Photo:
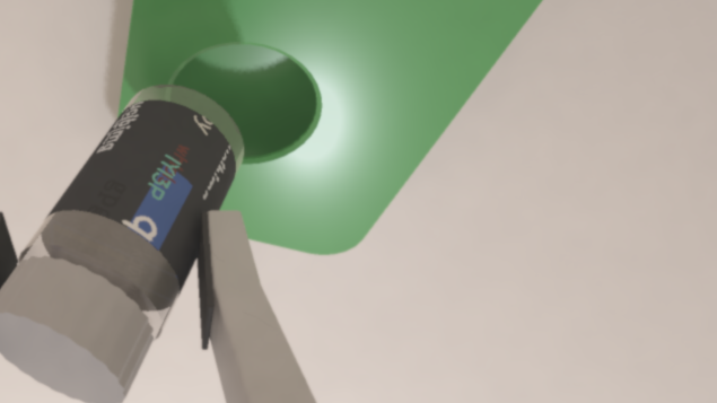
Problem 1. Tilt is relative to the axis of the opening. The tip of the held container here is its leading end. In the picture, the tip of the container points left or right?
right
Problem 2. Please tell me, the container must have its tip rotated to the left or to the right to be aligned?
To the left.
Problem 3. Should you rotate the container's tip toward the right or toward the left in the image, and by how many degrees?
Toward the left, 14°
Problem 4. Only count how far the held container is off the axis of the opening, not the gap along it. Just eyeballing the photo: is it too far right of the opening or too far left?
It's too far left.
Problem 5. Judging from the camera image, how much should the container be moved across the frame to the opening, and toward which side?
12.7 mm toward the right
